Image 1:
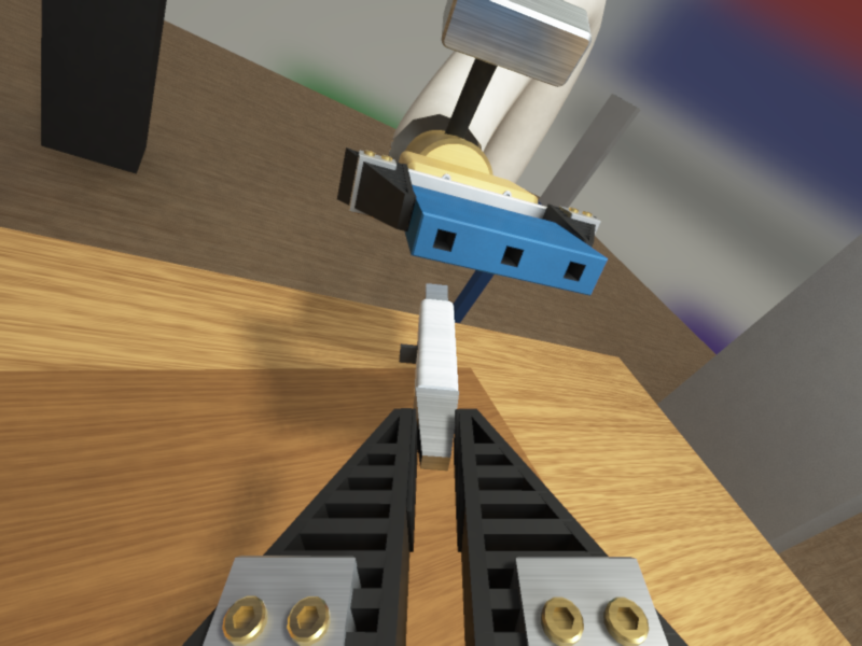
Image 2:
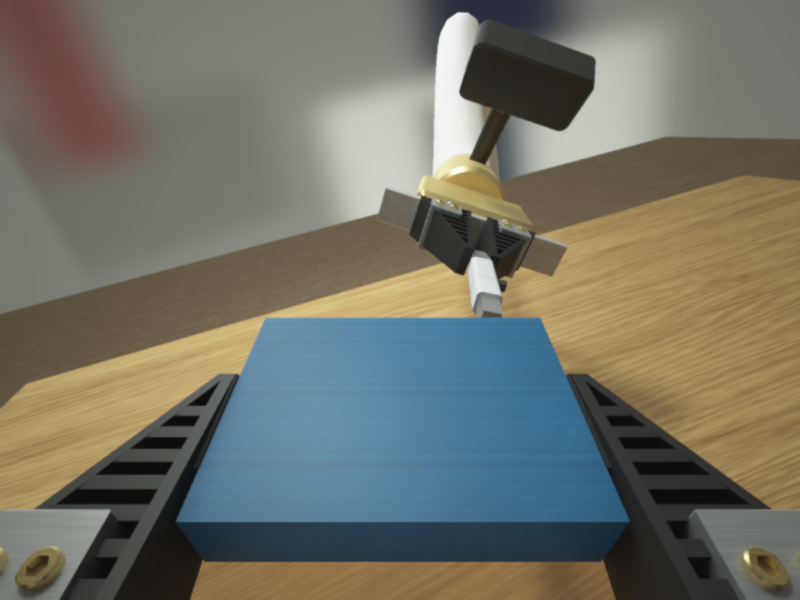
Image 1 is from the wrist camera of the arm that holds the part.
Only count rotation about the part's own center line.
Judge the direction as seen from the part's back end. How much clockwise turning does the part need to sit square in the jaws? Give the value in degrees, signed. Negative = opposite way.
-7
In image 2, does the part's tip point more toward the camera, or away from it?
Toward
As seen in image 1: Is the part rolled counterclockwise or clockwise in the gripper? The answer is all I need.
Clockwise
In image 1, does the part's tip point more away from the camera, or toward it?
Away
